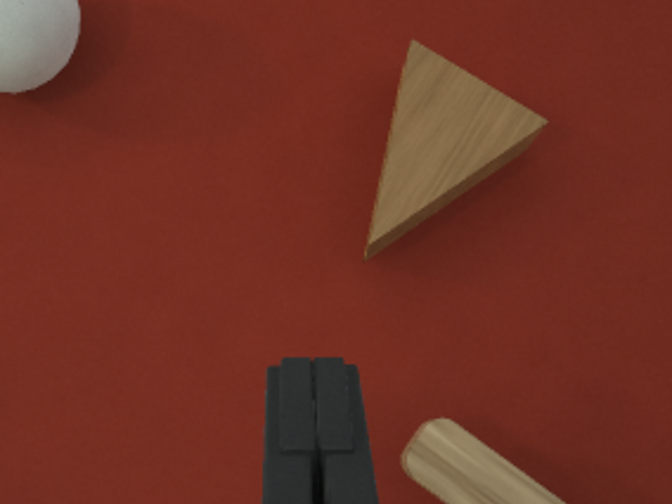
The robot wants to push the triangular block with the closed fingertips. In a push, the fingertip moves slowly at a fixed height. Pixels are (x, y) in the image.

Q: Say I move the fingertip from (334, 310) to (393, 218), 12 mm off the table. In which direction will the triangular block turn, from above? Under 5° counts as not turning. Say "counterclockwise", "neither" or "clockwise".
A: neither
